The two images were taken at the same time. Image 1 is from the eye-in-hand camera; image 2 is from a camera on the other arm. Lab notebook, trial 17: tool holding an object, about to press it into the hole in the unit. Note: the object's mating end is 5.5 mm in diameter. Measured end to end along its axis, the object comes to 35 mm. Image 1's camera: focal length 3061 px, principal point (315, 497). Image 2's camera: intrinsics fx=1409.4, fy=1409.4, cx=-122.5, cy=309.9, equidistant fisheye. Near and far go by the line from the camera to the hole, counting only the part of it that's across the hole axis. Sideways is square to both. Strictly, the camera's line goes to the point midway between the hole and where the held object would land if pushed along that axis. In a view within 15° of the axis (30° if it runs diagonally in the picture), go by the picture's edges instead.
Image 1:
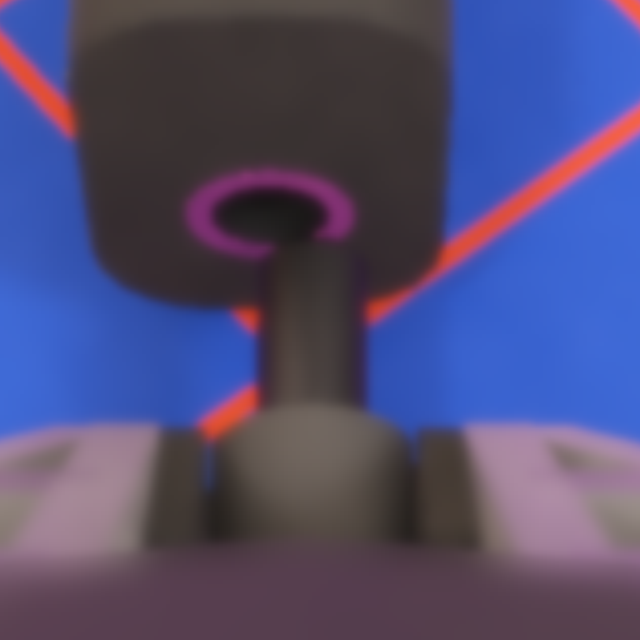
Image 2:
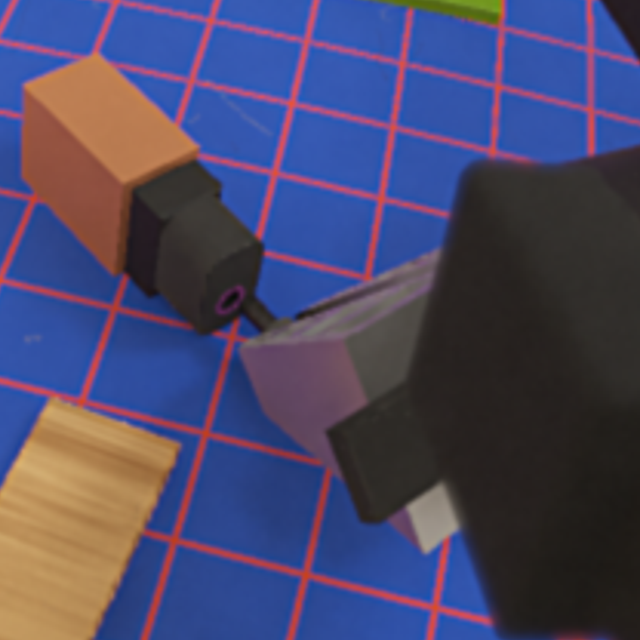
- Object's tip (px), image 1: (312, 254)
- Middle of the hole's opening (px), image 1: (270, 215)
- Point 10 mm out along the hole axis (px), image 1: (269, 390)
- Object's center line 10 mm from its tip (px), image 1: (312, 433)
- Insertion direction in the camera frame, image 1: [0.00, -0.90, 0.43]
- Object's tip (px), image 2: (245, 301)
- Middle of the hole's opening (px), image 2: (230, 300)
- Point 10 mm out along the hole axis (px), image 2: (257, 328)
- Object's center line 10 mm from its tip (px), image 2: (272, 329)
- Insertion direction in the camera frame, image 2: [-0.50, -0.64, 0.58]
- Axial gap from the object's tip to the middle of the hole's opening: 3 mm
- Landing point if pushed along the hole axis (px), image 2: (237, 293)
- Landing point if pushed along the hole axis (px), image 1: (312, 204)
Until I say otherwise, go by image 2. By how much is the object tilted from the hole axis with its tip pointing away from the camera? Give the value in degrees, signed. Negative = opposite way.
0
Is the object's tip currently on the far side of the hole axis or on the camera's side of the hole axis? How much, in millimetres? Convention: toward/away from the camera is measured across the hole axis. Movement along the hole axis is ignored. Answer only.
0 mm
